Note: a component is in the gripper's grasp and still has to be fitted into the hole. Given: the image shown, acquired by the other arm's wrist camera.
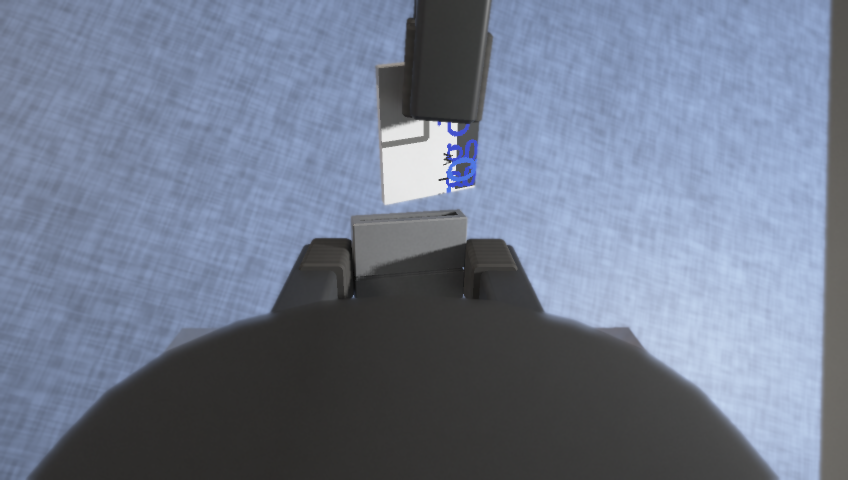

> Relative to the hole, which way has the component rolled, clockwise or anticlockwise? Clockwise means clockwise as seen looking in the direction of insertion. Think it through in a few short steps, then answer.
Across its leading end, its midline runs from [383, 203] to [473, 185]
Matched to the hole, that would run from [381, 199] to [476, 189]
So it's rolled about 10° anticlockwise
Answer: Anticlockwise
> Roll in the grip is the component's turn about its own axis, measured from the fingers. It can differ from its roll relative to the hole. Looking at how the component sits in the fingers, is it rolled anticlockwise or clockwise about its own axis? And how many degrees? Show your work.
Across its leading end, its midline runs from [383, 203] to [473, 185]
Square in the fingers, that would run from [380, 195] to [478, 193]
So it's rolled about 21° anticlockwise
Answer: Anticlockwise, 21 deg
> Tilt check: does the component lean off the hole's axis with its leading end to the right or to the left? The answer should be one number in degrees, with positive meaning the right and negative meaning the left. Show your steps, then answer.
Leading end at [429, 194]
10 mm back along its center line: [429, 157]
If it were straight, that would be at [430, 154]
The difference has a component of 0.6 px to the left
At about 4.23 px/mm, that's 0.6 / 4.23 = 0.1 mm
Its tail end leans asin(0.1 / 10) = 1° that way, so its leading end points to the right
Answer: 1
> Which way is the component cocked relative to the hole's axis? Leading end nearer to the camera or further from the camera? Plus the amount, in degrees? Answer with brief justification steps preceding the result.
If it were straight, the component would be seen about 72° from end-on
It's seen about 61° from end-on
Its tail end leans 72 - 61 = 11° nearer to the camera, so its leading end points further from the camera
Answer: Further, 11 deg
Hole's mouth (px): [409, 216]
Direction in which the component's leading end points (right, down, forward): [0.00, 0.83, 0.56]
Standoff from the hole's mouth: 5.3 mm
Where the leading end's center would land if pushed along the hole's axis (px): [429, 214]
